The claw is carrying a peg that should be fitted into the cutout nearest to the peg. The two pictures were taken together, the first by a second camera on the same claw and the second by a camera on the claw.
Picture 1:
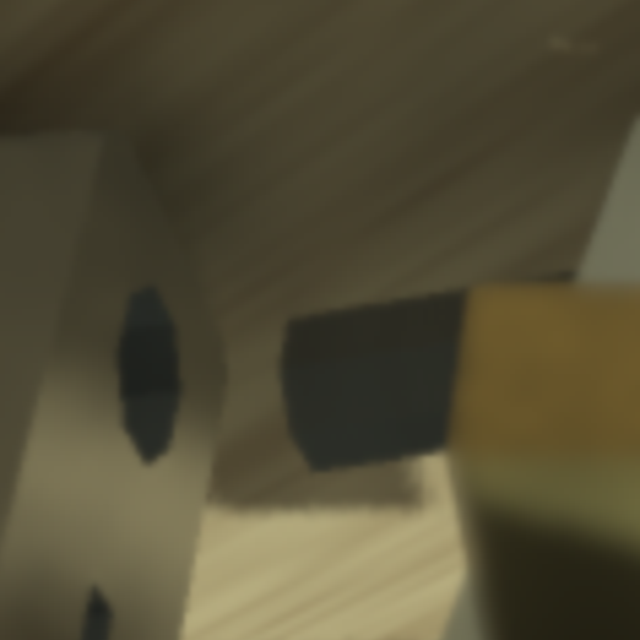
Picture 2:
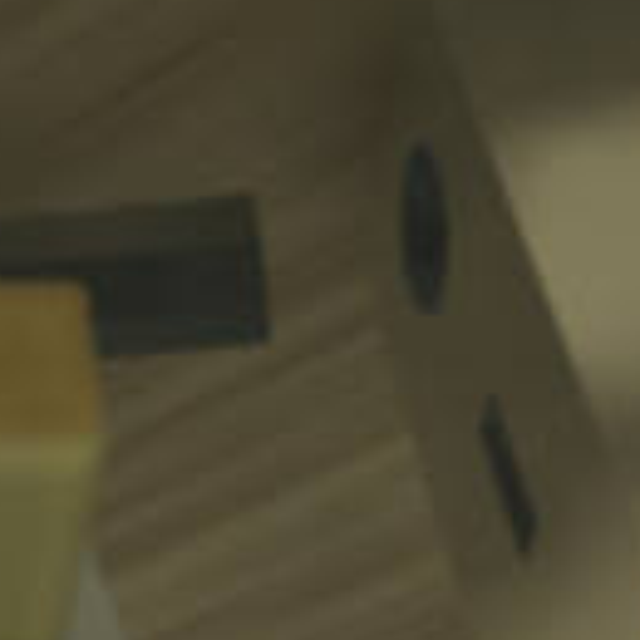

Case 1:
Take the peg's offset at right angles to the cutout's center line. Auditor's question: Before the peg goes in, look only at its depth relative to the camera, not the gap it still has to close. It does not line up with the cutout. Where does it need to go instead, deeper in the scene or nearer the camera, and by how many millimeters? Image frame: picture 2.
Deeper in the scene, 1.4 mm
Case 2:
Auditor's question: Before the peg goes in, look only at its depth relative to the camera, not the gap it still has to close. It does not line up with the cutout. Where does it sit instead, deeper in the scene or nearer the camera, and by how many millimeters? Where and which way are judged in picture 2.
Nearer the camera, 1.4 mm
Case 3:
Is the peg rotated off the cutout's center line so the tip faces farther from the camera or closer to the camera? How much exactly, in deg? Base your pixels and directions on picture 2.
Closer, 6°
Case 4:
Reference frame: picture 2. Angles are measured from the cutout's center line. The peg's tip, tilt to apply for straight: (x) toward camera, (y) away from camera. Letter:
y
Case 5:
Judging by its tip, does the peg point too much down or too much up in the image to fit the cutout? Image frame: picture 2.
up
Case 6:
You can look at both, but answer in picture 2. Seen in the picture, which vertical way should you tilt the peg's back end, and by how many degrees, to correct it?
Up, 4°
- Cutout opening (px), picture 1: x=150, y=374
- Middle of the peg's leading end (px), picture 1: x=311, y=392
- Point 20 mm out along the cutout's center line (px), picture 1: x=460, y=357
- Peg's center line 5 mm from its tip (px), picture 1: x=387, y=380
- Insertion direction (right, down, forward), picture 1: [-1.00, 0.06, 0.04]
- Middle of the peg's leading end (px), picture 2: x=259, y=266
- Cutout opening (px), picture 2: x=423, y=228
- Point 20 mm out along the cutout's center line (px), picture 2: x=112, y=239
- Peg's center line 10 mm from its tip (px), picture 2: x=103, y=282
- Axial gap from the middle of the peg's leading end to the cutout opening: 10.8 mm
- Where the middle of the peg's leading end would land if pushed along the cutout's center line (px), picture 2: x=430, y=260
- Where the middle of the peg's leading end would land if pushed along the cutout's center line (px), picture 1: x=140, y=401
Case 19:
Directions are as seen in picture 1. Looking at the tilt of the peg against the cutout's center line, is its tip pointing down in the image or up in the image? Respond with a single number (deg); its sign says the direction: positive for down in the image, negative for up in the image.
6
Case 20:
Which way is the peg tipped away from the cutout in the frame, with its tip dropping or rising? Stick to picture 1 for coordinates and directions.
dropping
